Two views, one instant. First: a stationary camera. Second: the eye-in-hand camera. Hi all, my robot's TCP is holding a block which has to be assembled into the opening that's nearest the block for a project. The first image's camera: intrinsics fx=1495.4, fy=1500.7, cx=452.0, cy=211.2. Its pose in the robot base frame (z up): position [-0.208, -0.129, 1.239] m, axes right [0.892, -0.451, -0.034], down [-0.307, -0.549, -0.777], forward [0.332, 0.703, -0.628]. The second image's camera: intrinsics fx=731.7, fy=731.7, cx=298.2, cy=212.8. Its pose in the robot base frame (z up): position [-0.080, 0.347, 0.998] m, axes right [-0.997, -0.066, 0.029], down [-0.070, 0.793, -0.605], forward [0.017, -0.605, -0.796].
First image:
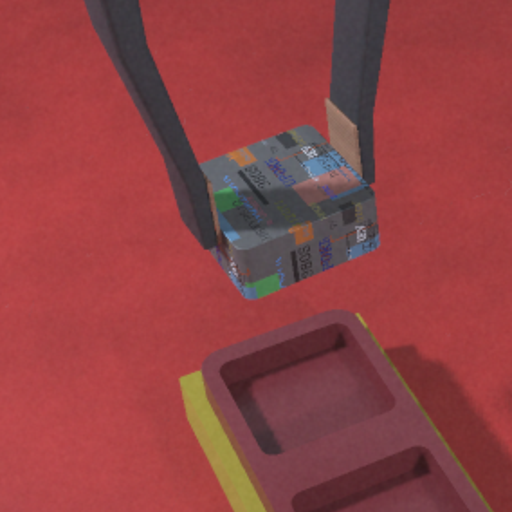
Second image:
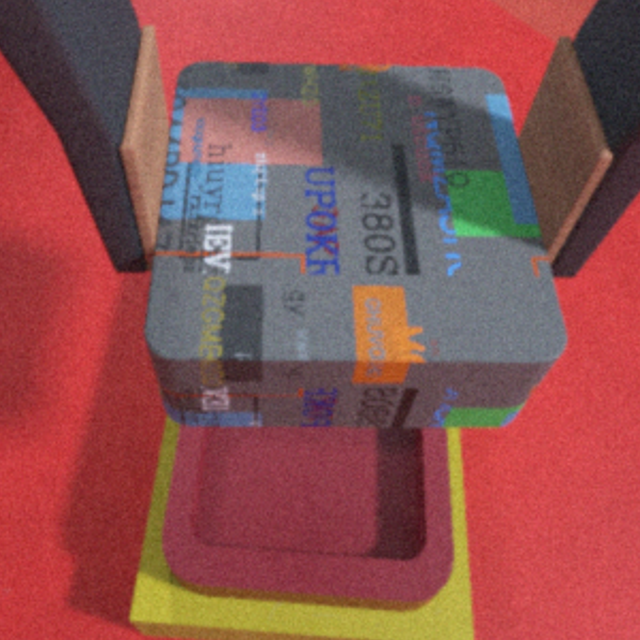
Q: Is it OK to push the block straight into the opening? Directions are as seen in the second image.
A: No. Roll the block 4.3° clockwise, as seen from its top. Then push it straight in.

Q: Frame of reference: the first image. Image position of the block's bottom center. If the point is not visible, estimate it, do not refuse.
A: [284, 234]

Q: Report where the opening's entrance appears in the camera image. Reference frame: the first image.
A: [306, 386]

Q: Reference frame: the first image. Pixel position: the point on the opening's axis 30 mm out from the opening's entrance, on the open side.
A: [299, 331]

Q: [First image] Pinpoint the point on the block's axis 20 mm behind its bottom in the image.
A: [277, 190]

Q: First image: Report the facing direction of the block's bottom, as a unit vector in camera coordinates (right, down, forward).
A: [0.05, 0.78, 0.63]

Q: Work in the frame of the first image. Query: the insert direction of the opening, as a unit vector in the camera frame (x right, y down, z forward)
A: [0.03, 0.78, 0.63]

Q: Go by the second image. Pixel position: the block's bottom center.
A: [336, 273]

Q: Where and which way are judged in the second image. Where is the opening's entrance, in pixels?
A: [313, 435]

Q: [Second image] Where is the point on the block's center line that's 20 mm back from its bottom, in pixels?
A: [346, 202]

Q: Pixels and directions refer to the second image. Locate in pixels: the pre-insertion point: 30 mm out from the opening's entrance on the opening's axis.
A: [319, 386]

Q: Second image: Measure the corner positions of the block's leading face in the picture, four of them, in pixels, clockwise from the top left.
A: [189, 151], [469, 157], [522, 428], [160, 426]

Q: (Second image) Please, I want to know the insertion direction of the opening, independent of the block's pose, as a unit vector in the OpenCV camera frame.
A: [-0.03, 0.60, 0.80]

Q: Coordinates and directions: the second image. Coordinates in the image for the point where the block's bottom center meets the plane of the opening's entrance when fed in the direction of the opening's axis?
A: [314, 438]

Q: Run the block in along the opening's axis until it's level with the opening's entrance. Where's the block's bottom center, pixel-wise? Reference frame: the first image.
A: [304, 385]
